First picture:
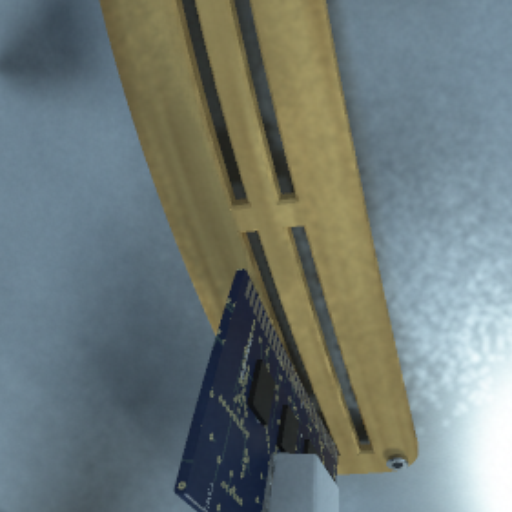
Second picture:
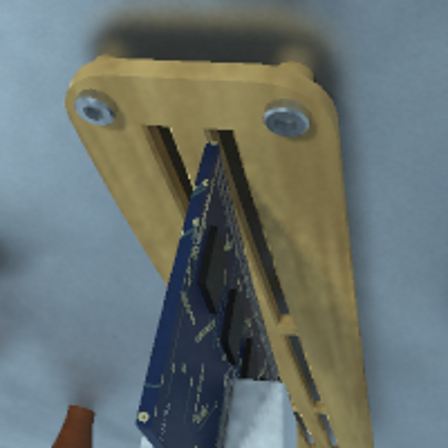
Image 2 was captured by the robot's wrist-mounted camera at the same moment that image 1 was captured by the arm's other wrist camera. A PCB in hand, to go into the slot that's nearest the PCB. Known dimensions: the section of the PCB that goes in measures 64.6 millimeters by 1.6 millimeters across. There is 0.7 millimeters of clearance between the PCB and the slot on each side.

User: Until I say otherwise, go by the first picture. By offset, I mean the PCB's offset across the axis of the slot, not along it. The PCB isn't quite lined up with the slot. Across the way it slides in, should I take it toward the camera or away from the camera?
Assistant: away

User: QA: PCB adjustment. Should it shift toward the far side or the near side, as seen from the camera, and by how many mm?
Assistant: Far side, 1.2 mm

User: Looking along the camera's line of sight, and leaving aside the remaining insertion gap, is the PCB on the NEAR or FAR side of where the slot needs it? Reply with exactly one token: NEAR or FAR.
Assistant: NEAR

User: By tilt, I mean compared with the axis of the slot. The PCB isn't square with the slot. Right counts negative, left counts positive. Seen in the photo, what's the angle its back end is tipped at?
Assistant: -2°

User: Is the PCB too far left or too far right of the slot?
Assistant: right

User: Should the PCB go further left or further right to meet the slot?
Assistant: left

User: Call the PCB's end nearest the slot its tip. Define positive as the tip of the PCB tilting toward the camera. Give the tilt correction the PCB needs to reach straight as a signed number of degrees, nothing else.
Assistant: -9

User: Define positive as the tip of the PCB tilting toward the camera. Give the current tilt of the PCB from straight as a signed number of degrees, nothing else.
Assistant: 9
